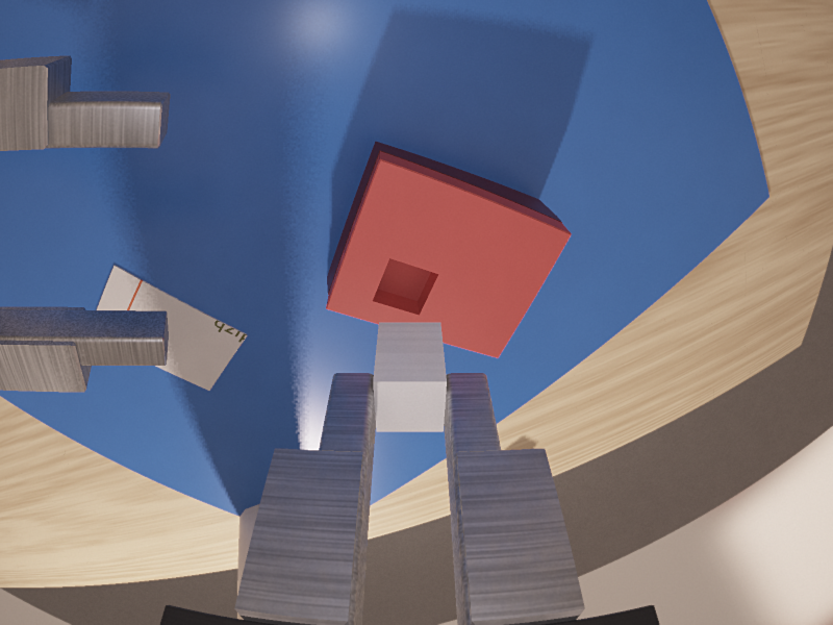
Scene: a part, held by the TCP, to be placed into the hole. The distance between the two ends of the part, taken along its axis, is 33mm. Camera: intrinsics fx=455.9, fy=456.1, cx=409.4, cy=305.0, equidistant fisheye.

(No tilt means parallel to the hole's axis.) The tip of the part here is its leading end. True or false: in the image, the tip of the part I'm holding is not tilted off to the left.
True

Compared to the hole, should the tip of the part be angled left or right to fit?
Left.

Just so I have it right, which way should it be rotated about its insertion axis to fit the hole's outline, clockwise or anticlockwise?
Clockwise

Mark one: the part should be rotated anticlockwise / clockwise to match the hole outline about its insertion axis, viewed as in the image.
clockwise

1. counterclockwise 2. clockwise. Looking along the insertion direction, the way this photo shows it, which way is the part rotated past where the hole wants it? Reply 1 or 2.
1
